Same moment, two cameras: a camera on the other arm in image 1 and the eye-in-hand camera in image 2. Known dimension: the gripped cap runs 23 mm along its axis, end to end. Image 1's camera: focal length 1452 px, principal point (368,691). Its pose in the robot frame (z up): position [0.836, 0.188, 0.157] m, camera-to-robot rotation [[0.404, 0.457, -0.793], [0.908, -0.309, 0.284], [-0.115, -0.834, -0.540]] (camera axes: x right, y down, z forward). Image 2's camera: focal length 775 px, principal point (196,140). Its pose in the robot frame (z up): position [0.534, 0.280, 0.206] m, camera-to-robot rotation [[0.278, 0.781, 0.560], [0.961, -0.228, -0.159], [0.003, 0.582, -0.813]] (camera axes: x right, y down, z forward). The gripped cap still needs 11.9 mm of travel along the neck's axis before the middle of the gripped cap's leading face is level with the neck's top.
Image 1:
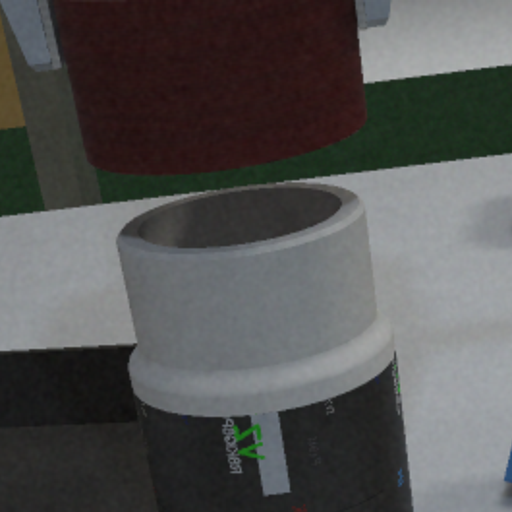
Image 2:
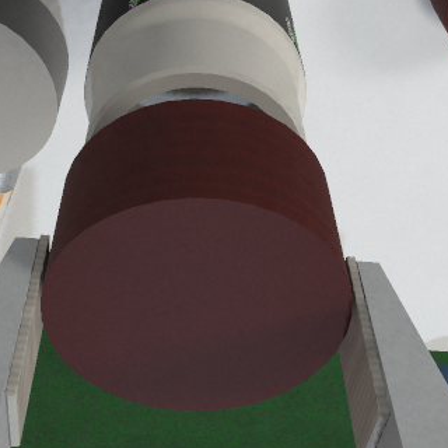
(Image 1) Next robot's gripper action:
It's lined up and straight, so guide it straight on.
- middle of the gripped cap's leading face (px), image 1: (227,136)
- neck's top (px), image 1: (239,216)
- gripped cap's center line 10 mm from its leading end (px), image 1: (215,66)
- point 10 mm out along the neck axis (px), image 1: (229,149)
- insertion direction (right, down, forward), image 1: [0.12, 0.83, 0.54]
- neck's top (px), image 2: (195,165)
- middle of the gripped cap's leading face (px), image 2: (196,209)
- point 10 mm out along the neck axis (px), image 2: (195,202)
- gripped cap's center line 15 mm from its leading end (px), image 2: (196,276)
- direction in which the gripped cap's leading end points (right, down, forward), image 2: [0.00, -0.59, 0.81]
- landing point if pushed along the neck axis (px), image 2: (195,165)
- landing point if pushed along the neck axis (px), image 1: (239,215)

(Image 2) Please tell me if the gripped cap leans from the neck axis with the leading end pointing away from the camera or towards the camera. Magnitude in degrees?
0°
